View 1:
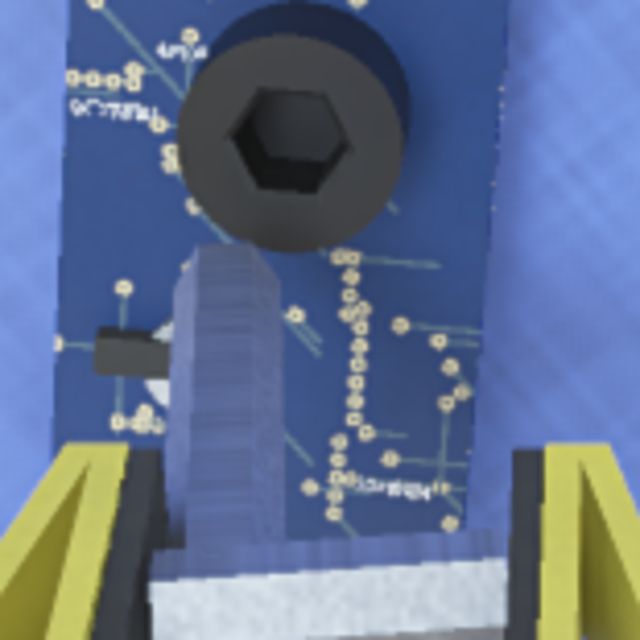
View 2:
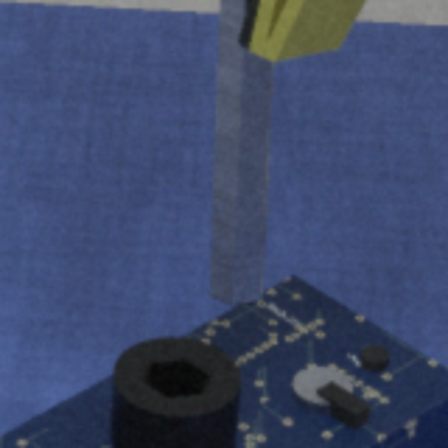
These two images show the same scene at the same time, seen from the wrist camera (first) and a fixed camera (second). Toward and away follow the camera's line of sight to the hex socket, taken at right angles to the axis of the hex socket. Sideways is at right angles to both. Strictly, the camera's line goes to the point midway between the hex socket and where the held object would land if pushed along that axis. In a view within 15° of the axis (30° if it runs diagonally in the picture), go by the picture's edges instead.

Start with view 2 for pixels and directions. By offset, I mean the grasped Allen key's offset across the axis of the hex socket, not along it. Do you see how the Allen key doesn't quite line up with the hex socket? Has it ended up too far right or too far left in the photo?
It's ended up too far right.
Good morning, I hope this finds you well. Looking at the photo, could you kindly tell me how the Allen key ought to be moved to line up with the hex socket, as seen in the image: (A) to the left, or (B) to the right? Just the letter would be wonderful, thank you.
A
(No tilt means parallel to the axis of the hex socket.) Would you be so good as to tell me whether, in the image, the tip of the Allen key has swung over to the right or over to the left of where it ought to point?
It has swung 2° over to the right.
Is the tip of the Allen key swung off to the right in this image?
Yes.
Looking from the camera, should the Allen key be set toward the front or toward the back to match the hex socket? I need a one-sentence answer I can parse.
It should be set toward the front.
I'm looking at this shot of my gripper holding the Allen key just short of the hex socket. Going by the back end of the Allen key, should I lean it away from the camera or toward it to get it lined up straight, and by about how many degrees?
Toward the camera, 7°
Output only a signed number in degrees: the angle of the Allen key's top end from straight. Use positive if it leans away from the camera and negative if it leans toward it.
7
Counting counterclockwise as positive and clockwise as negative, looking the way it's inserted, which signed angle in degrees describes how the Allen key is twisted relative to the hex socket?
7°
